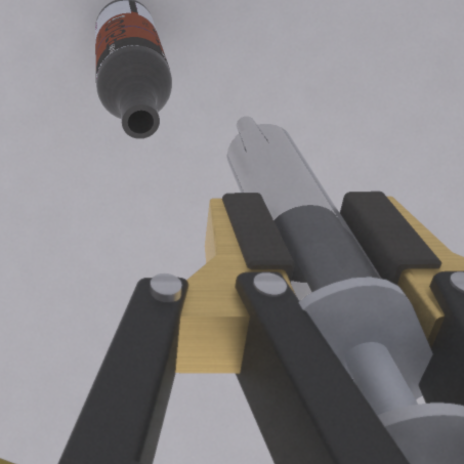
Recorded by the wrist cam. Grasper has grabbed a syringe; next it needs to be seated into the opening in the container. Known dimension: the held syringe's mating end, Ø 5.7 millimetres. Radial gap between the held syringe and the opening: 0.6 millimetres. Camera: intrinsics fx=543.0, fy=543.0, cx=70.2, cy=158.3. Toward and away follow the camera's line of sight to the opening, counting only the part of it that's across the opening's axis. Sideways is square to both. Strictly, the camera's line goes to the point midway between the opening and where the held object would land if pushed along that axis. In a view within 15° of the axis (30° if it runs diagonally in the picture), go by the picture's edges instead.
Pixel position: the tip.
(245, 123)

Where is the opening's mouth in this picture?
(140, 122)

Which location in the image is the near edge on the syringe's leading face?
(243, 116)

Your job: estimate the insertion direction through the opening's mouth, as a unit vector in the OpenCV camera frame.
[0.03, -0.50, 0.87]

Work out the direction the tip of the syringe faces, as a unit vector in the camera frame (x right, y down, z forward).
[0.02, -0.54, 0.84]

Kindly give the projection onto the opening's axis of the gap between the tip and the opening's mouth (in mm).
3.1 mm

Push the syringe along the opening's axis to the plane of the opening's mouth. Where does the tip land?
(242, 118)

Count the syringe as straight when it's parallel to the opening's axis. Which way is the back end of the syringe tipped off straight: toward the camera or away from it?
The back end is tipped away from the camera.

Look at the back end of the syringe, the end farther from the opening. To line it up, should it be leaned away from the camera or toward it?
Toward it

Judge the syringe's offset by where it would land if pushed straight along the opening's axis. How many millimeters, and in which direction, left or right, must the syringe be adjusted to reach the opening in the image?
24.7 mm, left

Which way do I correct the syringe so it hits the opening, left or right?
left
